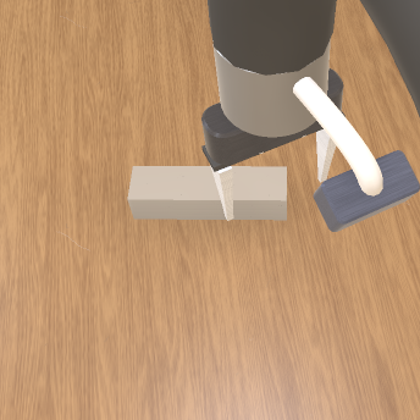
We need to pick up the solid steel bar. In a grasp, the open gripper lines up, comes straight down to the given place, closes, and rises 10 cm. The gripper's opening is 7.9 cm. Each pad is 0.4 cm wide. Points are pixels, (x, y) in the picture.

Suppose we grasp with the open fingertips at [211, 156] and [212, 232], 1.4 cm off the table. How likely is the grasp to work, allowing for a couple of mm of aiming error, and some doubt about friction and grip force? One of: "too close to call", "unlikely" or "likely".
likely
